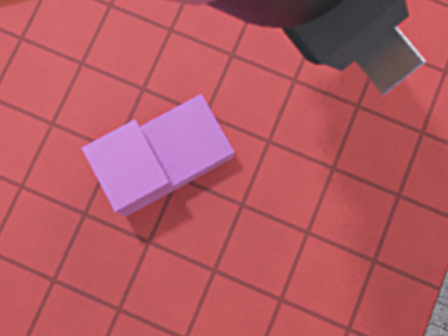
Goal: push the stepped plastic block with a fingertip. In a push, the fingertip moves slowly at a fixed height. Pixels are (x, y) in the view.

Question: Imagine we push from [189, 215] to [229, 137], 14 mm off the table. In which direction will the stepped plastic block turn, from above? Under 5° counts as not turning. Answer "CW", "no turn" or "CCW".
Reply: CCW
